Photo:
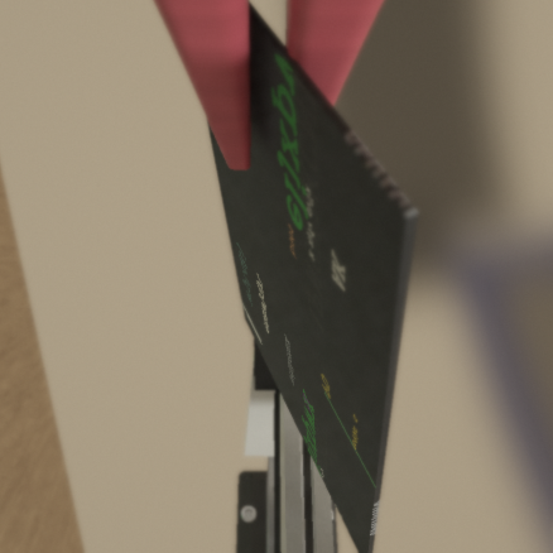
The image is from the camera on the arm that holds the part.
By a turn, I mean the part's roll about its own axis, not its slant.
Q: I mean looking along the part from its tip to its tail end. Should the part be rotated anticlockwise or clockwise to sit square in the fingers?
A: anticlockwise
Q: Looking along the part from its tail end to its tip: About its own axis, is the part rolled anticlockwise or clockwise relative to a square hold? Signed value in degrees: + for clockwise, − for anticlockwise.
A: -23
